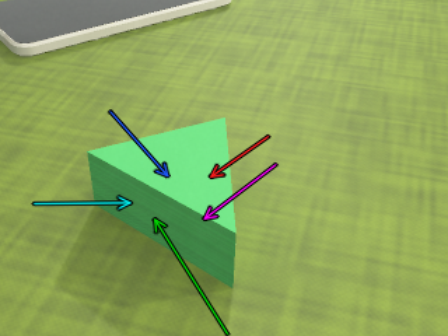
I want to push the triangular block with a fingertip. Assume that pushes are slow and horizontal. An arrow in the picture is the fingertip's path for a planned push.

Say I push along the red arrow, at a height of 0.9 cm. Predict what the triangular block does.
It slides, and turns counterclockwise by about 20° (seen from above).
